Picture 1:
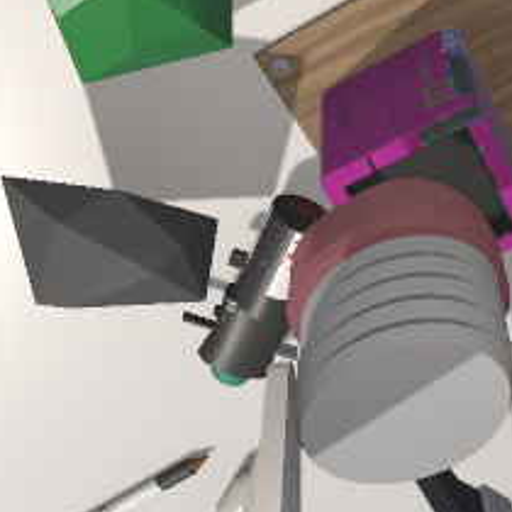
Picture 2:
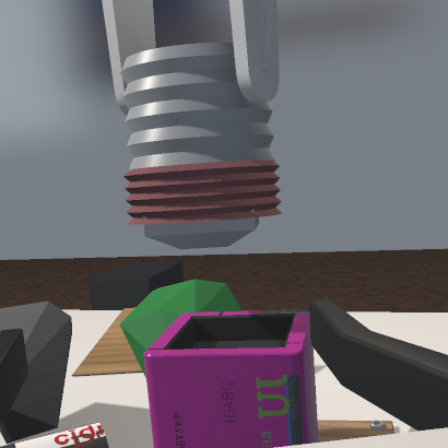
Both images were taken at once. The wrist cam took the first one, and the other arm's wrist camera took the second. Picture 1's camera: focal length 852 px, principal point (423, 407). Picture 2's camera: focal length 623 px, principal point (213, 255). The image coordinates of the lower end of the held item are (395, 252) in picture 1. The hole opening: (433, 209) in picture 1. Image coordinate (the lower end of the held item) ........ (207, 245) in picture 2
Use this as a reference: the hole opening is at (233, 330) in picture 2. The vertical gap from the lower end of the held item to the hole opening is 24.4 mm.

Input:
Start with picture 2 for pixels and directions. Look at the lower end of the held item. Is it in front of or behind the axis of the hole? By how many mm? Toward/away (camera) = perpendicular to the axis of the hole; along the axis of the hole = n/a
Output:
10.6 mm behind
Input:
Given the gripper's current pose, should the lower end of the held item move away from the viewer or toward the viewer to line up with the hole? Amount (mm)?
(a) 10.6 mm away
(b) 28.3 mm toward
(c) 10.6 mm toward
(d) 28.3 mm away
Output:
c
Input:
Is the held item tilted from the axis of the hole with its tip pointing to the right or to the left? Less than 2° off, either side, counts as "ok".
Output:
ok
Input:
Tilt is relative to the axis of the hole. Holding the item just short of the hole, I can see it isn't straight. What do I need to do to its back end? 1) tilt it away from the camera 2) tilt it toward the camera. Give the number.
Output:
2
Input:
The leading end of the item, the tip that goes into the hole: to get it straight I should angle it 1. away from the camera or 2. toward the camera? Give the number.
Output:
1
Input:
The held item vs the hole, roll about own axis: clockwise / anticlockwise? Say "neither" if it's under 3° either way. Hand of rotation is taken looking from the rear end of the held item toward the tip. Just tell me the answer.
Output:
anticlockwise
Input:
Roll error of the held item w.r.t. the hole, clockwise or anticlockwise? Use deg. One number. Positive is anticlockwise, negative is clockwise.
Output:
6
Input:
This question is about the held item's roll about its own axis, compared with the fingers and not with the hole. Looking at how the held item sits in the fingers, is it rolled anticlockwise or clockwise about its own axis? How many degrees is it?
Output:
30° anticlockwise
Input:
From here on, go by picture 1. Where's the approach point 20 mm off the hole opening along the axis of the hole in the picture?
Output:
(440, 255)
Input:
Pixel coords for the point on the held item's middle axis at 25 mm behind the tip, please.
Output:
(399, 315)
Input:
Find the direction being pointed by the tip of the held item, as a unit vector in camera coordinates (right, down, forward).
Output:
[-0.06, -0.67, 0.74]
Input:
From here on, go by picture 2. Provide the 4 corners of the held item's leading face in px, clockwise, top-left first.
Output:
(180, 249), (187, 244), (232, 242), (228, 246)
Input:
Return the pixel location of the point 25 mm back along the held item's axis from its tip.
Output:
(201, 164)
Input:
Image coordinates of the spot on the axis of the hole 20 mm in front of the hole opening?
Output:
(228, 264)
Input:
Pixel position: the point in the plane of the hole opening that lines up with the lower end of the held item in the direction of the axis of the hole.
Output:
(213, 322)
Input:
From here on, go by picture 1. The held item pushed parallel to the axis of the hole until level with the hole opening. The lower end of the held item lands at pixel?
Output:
(389, 196)
